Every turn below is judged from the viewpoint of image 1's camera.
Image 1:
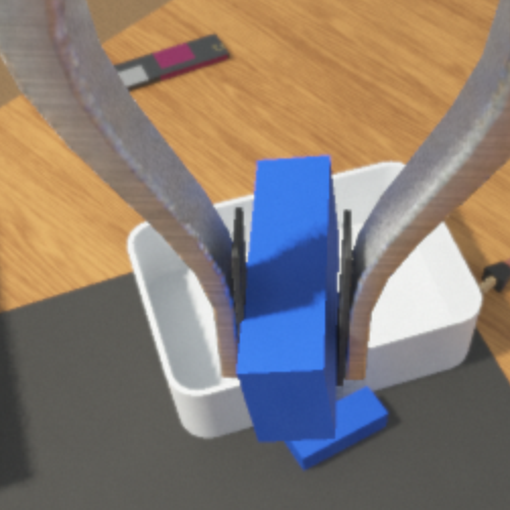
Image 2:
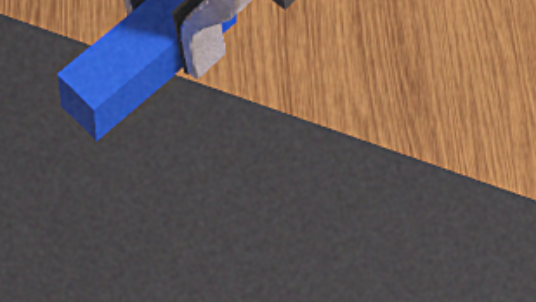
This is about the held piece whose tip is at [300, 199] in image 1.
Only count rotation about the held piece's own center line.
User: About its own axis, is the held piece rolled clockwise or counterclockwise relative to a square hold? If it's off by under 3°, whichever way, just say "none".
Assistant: counterclockwise
